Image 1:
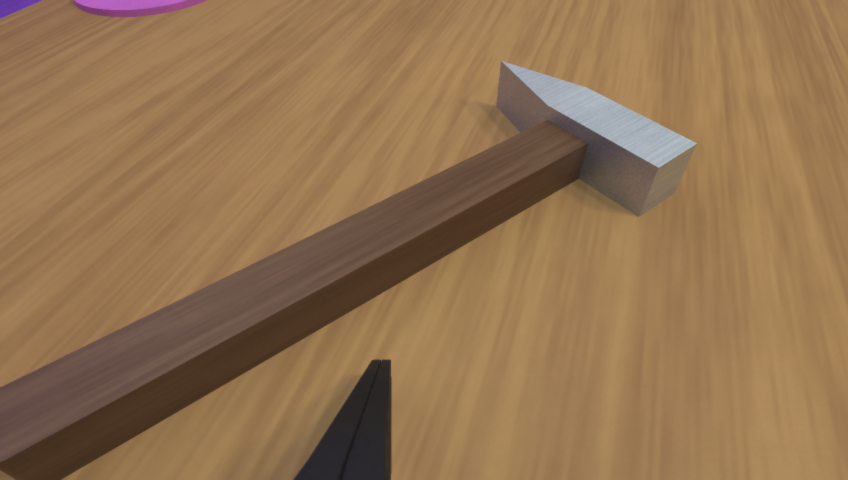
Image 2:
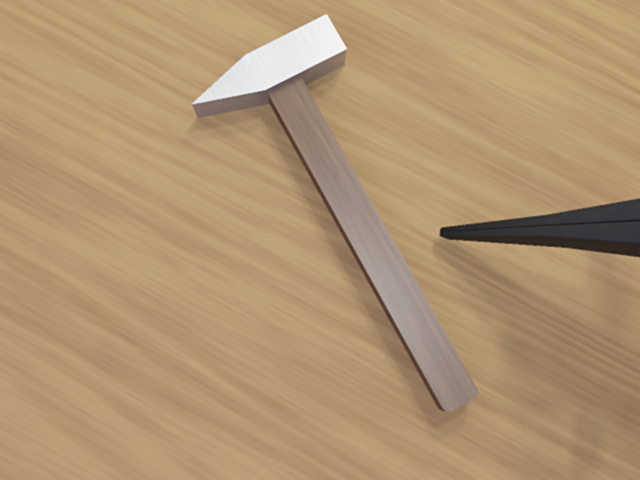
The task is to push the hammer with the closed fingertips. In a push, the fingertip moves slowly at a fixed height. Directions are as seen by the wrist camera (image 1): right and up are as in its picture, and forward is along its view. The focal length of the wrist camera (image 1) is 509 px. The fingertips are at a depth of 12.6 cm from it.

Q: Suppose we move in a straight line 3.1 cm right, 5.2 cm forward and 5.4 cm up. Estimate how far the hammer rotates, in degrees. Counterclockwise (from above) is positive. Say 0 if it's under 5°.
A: -20

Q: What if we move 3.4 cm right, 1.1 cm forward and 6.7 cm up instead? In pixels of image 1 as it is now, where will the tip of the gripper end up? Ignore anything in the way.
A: (509, 112)
